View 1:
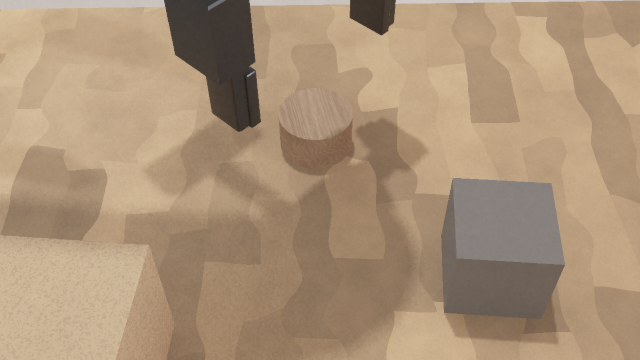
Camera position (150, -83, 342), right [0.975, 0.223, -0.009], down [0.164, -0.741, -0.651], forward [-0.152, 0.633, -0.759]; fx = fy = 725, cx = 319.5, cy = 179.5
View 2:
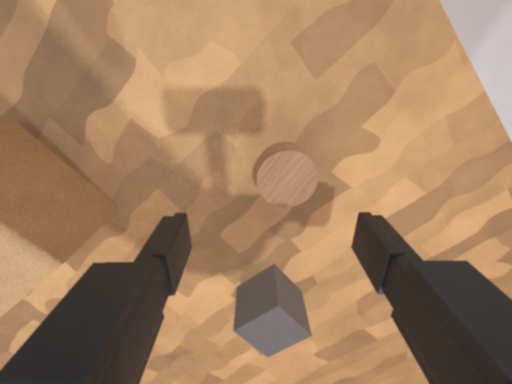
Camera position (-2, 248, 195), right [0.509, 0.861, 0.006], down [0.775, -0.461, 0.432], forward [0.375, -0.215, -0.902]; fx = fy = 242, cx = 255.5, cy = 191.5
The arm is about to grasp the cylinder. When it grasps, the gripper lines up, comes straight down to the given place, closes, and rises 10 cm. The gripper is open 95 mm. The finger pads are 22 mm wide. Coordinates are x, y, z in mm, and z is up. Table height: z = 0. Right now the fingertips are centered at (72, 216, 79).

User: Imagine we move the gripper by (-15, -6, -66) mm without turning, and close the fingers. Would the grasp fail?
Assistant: Yes.
